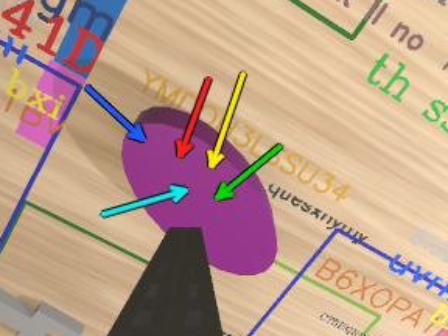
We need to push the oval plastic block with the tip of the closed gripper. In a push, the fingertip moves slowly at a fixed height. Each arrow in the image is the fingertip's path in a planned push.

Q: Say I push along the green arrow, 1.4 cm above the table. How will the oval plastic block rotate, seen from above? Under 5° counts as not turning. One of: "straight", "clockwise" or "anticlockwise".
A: clockwise
